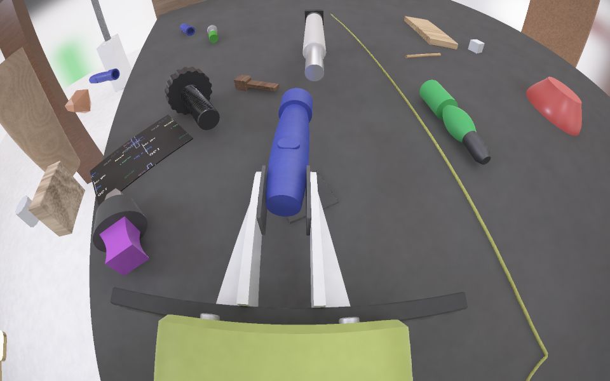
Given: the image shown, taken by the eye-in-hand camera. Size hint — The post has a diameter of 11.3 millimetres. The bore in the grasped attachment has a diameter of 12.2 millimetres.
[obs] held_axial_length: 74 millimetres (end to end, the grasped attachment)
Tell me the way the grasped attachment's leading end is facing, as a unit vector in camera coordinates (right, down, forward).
[0.03, -0.76, 0.65]

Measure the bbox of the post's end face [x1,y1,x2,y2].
[304, 64, 324, 81]

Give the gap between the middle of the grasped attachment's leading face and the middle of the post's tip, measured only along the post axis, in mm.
13 mm

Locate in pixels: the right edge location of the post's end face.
[324, 73]

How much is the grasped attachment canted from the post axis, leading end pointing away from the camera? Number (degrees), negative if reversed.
3

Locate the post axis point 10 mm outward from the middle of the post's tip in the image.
[314, 80]

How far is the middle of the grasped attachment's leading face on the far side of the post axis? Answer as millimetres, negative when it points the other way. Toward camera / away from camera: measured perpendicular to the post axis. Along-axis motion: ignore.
13

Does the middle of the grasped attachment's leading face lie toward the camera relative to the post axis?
No

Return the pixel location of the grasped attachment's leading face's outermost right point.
[312, 102]

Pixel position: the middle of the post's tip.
[314, 72]

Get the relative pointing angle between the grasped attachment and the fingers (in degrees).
6 degrees

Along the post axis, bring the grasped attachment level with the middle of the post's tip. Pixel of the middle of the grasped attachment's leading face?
[298, 90]

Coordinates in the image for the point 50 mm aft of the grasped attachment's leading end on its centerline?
[289, 160]

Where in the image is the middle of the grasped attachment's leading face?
[297, 101]
